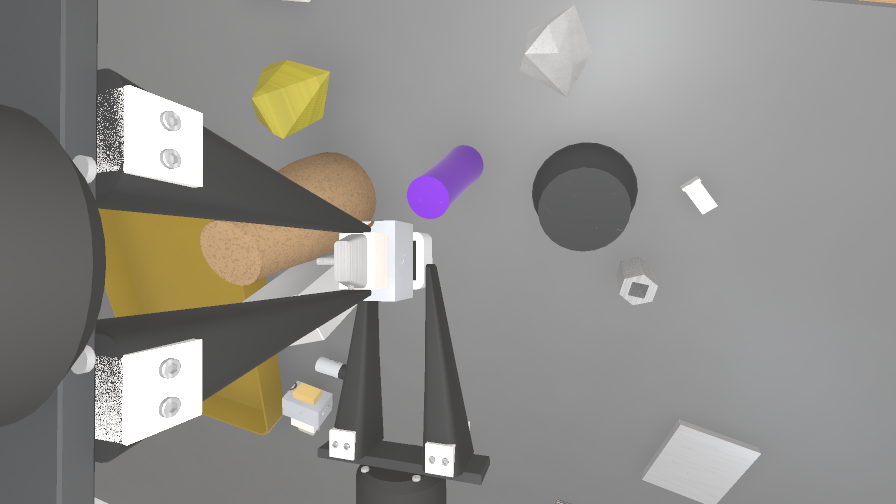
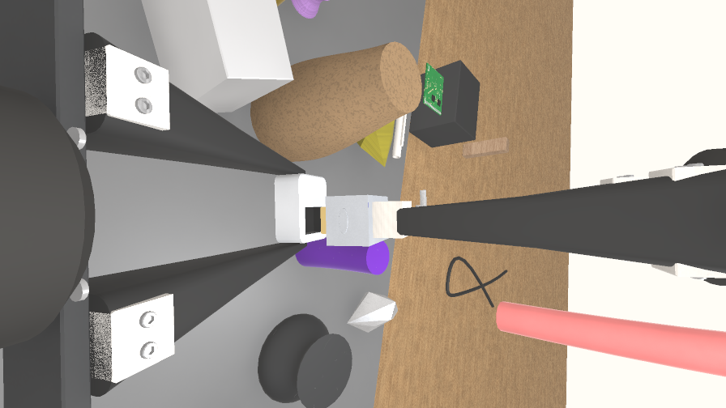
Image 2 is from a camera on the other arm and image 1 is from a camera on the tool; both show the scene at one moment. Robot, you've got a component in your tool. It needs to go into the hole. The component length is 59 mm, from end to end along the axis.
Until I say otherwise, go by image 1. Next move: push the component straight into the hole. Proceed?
Yes. It's lined up and straight, so push it straight in.
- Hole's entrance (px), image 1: [404, 260]
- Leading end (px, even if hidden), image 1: [397, 260]
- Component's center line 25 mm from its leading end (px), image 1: [377, 260]
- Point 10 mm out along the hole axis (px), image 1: [397, 260]
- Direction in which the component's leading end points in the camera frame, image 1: [0.31, 0.02, 0.95]
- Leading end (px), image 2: [329, 219]
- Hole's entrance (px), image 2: [315, 219]
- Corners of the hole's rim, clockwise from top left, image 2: [304, 207], [323, 206], [324, 231], [305, 234]
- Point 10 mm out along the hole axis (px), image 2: [330, 219]
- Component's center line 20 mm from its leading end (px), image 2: [361, 219]
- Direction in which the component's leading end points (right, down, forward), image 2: [-0.95, 0.03, 0.31]
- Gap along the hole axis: 0.91 cm
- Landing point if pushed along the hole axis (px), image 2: [315, 219]
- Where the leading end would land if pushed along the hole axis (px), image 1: [403, 260]
